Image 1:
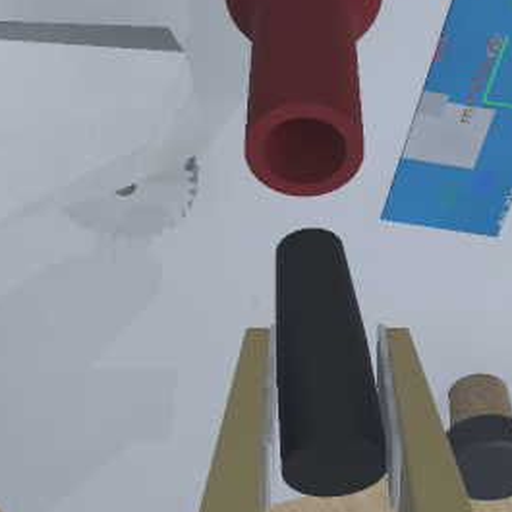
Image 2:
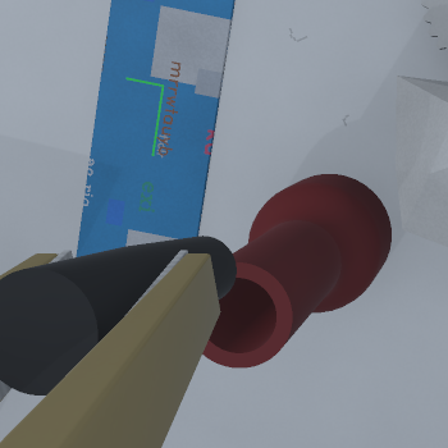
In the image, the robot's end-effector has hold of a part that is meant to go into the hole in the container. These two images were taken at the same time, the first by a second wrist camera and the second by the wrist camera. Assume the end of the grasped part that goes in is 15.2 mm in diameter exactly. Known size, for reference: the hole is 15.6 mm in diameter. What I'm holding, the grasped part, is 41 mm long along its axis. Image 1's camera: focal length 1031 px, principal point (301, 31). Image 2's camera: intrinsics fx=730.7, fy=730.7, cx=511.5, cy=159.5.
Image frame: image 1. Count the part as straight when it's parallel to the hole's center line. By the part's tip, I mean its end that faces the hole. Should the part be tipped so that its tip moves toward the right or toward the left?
Its tip should move toward the right.

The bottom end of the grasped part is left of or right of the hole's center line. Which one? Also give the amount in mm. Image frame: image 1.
1 mm right

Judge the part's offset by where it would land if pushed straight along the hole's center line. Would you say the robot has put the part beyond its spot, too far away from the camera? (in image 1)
Yes

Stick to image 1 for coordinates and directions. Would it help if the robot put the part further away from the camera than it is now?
No

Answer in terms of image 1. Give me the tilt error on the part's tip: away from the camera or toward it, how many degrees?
Toward the camera, 4°

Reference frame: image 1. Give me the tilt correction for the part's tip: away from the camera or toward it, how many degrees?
Away from the camera, 4°
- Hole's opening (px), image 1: (304, 151)
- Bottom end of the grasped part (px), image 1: (309, 251)
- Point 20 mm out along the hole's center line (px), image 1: (304, 228)
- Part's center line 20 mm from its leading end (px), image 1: (321, 345)
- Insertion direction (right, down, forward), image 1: [0.00, -0.54, 0.84]
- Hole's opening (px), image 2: (237, 315)
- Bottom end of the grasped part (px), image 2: (204, 269)
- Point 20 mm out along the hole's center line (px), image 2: (194, 353)
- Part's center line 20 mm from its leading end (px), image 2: (138, 294)
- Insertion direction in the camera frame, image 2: [0.00, -0.11, 0.99]
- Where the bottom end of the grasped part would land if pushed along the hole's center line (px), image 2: (230, 252)
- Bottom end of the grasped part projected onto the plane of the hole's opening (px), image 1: (309, 204)

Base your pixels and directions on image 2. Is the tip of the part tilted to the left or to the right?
The tip is tilted to the right.

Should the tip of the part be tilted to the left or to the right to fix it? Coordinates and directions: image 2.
The tip should be tilted to the left.
